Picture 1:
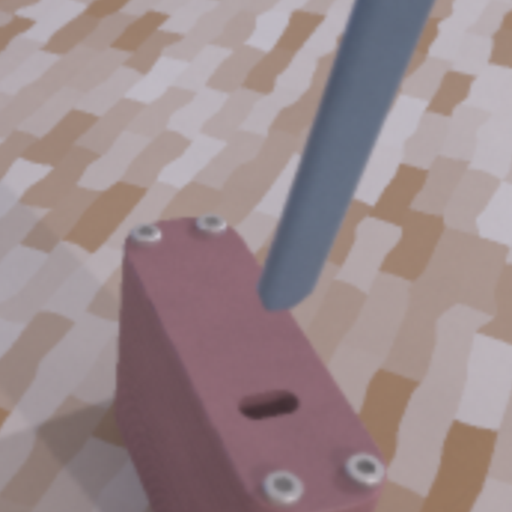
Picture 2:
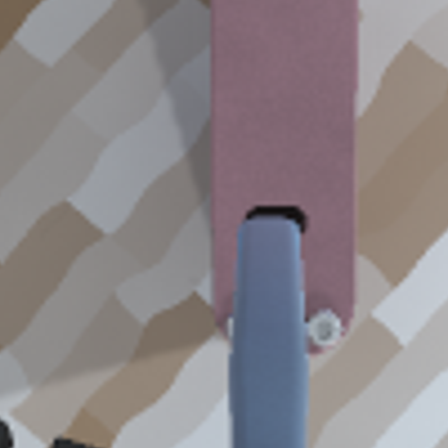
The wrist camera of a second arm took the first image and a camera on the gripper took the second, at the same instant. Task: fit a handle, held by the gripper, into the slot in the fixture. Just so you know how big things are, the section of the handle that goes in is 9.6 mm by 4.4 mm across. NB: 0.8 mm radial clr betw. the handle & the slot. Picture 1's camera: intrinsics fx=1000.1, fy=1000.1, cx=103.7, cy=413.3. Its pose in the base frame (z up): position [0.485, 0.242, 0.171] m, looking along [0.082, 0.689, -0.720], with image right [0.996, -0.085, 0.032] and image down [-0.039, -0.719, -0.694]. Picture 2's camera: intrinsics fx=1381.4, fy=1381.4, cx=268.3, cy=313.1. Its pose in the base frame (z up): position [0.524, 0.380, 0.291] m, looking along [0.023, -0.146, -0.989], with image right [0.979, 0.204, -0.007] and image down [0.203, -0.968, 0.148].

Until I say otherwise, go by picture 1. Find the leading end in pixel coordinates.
[279, 303]

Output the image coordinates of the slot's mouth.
[268, 404]

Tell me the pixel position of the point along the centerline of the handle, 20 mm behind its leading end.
[313, 213]

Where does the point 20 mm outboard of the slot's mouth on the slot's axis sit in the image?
[287, 315]

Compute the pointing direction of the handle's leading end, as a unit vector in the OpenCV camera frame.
[-0.10, 0.54, 0.84]

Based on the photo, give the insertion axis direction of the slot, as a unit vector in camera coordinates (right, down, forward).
[-0.03, 0.69, 0.72]

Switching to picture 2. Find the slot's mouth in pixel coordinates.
[275, 222]

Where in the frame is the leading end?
[268, 225]

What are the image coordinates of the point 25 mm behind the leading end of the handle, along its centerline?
[268, 274]

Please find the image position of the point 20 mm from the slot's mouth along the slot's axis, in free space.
[275, 232]

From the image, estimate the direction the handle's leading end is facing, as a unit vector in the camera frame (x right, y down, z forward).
[0.00, -0.34, 0.94]

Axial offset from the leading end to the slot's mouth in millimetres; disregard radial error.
21.6 mm

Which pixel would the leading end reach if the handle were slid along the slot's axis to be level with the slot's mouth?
[269, 214]

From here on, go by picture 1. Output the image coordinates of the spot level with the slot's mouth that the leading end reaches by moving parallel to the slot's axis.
[259, 400]

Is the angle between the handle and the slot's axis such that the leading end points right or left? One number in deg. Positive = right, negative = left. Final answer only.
-6

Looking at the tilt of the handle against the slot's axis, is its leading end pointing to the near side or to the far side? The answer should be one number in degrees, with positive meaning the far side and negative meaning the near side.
10

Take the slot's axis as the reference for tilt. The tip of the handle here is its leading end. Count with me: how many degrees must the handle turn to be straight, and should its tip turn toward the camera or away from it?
10 degrees, toward the camera.

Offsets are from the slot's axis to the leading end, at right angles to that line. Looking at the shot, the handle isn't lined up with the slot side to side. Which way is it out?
Left
